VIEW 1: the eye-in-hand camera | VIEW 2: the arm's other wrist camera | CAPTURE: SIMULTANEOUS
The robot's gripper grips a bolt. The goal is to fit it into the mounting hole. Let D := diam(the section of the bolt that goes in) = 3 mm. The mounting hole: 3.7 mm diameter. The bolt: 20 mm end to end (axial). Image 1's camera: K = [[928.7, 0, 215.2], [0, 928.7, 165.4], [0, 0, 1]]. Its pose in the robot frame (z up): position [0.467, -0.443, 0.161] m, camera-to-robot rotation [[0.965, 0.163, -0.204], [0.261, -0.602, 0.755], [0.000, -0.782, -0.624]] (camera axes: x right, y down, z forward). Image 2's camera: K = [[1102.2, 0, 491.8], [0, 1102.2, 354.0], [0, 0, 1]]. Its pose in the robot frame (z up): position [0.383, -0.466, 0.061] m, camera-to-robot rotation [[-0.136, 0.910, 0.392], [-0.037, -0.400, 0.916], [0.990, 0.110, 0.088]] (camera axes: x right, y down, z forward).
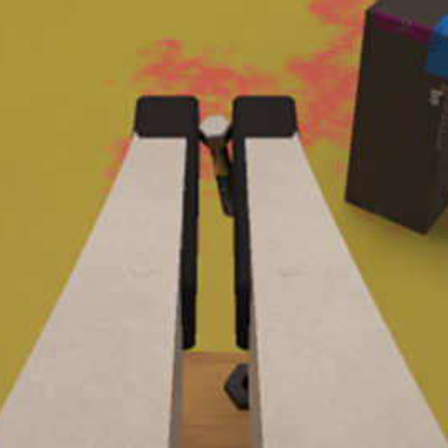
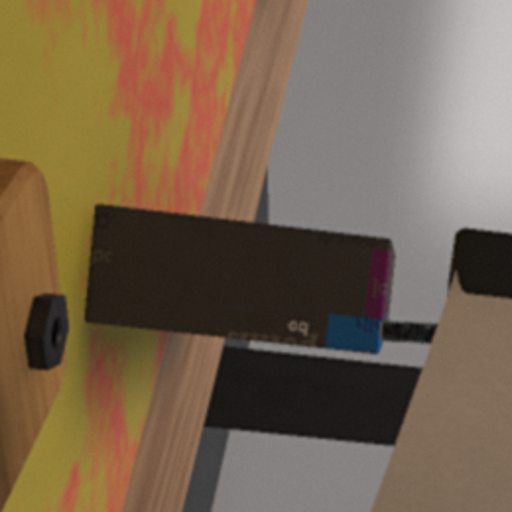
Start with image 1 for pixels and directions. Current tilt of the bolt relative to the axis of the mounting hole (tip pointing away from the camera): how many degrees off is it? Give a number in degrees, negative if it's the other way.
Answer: 7
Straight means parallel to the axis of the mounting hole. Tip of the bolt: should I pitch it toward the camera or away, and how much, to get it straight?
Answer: Toward, 7°
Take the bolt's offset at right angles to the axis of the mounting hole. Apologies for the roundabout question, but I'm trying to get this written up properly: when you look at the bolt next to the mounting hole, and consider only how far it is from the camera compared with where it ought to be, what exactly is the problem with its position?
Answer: It's too far from the camera
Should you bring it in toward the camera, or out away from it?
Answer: In toward the camera
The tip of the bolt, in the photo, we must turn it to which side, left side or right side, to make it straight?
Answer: left
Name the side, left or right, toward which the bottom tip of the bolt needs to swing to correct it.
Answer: left
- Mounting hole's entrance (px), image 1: (252, 382)
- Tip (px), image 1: (231, 211)
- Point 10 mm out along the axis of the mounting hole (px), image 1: (253, 348)
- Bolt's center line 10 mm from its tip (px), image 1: (223, 169)
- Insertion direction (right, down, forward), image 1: [0.00, 0.78, 0.62]
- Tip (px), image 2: (382, 330)
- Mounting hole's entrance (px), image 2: (56, 332)
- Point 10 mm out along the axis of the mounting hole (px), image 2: (135, 341)
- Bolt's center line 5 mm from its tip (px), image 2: (419, 332)
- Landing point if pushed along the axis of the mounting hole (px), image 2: (59, 294)
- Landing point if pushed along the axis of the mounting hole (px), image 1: (229, 372)
